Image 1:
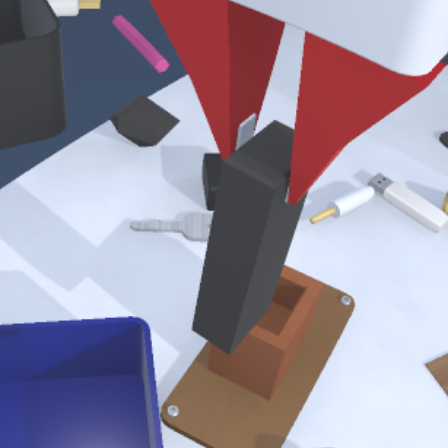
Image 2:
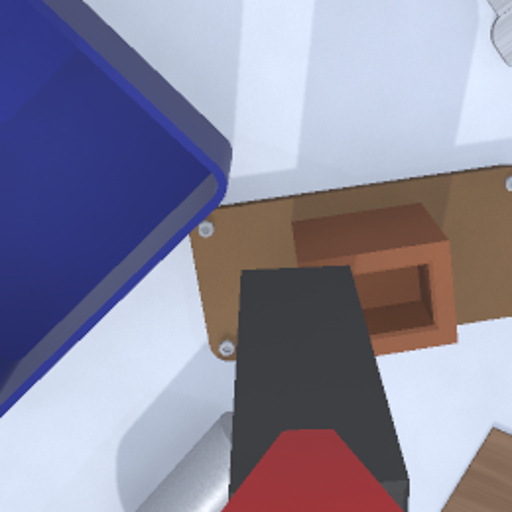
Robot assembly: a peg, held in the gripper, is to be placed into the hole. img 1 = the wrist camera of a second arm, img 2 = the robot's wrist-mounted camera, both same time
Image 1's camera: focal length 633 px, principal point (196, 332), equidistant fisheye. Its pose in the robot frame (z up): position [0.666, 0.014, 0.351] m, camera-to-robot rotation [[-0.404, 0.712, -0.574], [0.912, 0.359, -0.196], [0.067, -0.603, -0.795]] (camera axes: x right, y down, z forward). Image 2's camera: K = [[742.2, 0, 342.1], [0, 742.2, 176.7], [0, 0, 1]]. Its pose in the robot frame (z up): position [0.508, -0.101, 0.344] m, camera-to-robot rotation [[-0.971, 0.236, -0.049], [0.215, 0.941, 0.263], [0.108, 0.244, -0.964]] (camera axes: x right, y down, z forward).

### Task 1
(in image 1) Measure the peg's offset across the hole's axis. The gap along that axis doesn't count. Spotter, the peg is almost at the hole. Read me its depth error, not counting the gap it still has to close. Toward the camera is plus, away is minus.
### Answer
+19 mm

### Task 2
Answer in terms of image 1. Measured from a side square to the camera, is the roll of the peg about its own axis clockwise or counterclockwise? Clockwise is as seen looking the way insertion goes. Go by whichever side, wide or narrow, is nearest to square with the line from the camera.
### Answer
clockwise

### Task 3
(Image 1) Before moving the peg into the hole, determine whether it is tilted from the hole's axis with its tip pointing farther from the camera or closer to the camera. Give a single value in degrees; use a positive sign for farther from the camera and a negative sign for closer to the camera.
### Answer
1

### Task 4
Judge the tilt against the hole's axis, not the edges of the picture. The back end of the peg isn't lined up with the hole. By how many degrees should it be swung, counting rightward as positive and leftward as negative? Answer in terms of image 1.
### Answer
-3°

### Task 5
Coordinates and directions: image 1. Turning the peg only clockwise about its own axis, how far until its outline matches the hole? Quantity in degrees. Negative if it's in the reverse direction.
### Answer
-7
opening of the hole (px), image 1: (272, 299)
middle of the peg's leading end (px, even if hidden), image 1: (230, 321)
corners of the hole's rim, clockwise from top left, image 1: (266, 268), (306, 286), (277, 333), (235, 313)
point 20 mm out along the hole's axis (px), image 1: (280, 265)
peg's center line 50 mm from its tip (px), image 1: (254, 230)
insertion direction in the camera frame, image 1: [-0.07, 0.60, 0.80]
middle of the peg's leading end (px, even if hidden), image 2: (296, 295)
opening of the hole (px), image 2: (379, 304)
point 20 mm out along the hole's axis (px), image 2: (392, 337)
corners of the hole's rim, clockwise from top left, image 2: (322, 281), (429, 264), (434, 326), (331, 343)
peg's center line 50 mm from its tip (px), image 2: (308, 409)
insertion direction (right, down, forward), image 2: [-0.11, -0.24, 0.96]
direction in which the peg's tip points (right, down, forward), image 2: [-0.11, -0.30, 0.95]
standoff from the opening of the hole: 4 mm
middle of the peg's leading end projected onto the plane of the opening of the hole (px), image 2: (295, 289)
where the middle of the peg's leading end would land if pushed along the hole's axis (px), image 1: (229, 327)
